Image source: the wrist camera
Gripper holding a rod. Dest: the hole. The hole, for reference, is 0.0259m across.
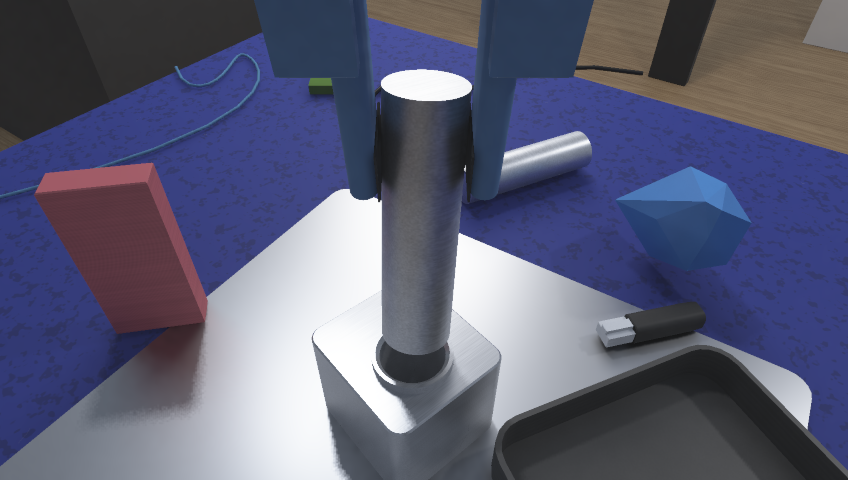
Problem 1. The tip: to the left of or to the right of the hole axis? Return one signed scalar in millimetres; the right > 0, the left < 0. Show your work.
Tip at [415, 329], hole at [412, 352]
Gap along the axis ≈ 12.2 mm
Pushed straight in, it lands at [416, 349]
Its miss has a component of 3.7 px to the right
Scale that way ≈ 2.57 px/mm
Offset = 3.7 / 2.57 = 1.4 mm
=> 1.4

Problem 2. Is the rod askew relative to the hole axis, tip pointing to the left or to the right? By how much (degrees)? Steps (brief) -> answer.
Tip at [415, 329]
50 mm back along its center line: [420, 217]
If it were straight, that would be at [414, 231]
The difference has a component of 6.8 px to the right
At about 3.12 px/mm, that's 6.8 / 3.12 = 2.2 mm
Its top leans asin(2.2 / 50) = 3° that way, so its tip points to the left
=> Left, 3°

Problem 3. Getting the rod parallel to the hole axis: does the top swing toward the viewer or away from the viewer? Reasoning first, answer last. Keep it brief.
Tip at [415, 329]
50 mm back along its center line: [420, 217]
If it were straight, that would be at [414, 231]
The difference has a component of 14.7 px away from the viewer
At about 2.06 px/mm, that's 14.7 / 2.06 = 7.1 mm
Its top leans asin(7.1 / 50) = 8° that way, so its tip points toward the viewer
=> Toward

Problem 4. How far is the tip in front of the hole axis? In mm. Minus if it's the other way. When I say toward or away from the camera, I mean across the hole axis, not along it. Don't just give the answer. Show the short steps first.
Tip at [415, 329], hole at [412, 352]
Gap along the axis ≈ 12.2 mm
Pushed straight in, it lands at [416, 349]
Its miss has a component of 2.5 px away from the viewer
Scale that way ≈ 2.12 px/mm
Offset = 2.5 / 2.12 = 1.2 mm
=> -1.2

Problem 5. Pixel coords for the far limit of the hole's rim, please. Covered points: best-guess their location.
[412, 325]

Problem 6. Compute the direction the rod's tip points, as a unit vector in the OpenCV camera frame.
[-0.04, 0.82, 0.57]

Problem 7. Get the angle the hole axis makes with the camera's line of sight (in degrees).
36°

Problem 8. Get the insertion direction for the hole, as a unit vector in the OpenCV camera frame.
[0.00, 0.73, 0.68]

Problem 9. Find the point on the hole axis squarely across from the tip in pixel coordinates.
[412, 332]

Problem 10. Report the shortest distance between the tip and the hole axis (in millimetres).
1.9 mm
